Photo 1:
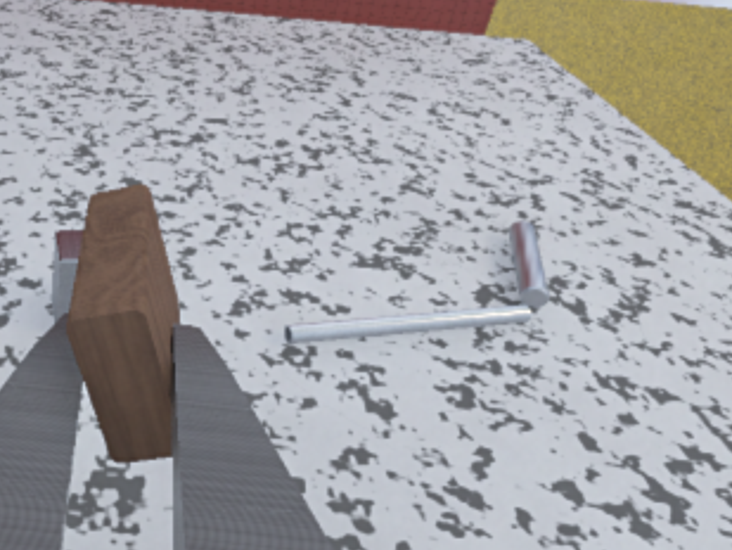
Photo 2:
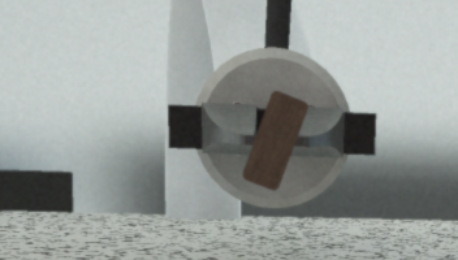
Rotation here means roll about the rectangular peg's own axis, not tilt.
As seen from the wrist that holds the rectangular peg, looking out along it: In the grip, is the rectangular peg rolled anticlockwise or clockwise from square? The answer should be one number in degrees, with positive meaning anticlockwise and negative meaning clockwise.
19.4
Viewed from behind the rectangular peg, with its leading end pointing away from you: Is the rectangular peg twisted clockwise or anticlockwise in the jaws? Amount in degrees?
19.4° anticlockwise
